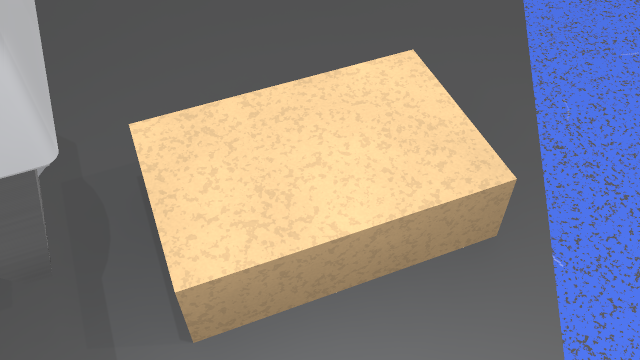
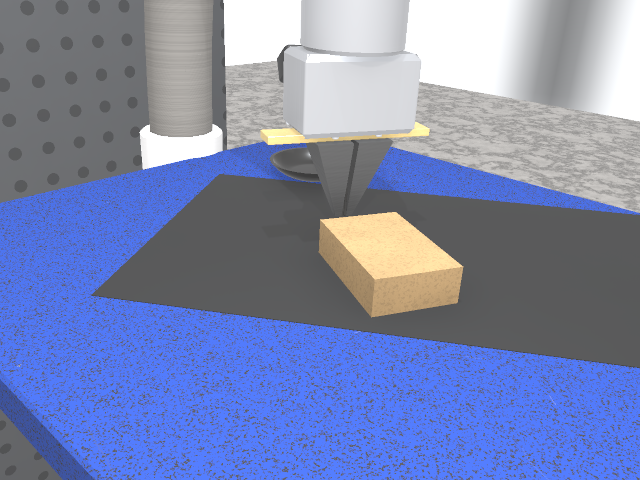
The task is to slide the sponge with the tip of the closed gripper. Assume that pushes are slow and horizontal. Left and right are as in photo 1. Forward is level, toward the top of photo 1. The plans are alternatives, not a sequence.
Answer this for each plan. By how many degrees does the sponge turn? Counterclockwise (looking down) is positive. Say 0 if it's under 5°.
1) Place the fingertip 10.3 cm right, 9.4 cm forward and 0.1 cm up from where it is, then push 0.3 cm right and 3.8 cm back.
-20
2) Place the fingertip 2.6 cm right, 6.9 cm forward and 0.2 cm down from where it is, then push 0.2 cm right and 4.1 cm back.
22
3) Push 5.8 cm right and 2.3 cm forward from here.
0
